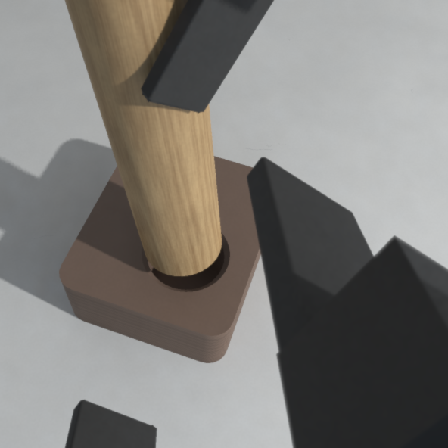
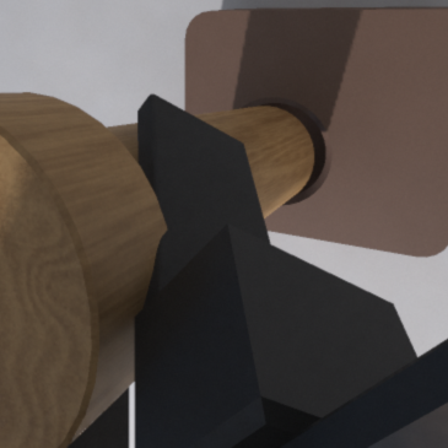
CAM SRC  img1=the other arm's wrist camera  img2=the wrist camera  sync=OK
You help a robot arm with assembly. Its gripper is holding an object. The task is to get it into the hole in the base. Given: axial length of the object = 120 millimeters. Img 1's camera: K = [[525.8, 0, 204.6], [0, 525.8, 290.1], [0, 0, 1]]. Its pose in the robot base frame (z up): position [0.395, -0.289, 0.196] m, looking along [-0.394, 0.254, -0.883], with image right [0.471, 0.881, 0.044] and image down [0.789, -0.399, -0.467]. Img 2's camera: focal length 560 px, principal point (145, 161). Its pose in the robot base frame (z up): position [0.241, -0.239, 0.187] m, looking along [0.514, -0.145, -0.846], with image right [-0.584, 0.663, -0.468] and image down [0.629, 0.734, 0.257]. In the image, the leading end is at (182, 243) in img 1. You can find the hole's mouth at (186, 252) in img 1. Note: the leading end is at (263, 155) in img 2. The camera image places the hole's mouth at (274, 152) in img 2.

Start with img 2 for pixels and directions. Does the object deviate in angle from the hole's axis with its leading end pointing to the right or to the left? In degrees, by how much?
0.0°
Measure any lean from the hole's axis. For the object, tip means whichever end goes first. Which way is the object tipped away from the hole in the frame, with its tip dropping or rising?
dropping
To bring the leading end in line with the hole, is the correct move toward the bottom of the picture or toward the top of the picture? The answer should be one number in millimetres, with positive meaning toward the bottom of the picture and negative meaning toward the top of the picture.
+0.9
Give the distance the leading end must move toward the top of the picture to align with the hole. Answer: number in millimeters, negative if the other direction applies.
-0.9
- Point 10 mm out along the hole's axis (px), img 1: (186, 238)
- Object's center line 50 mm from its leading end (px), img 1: (161, 139)
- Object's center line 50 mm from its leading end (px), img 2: (196, 183)
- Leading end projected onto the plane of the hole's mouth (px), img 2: (271, 149)
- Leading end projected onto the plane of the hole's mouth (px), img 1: (182, 254)
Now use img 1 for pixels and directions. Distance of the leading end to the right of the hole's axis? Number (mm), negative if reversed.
-1.2
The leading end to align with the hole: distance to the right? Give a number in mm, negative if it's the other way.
+1.2
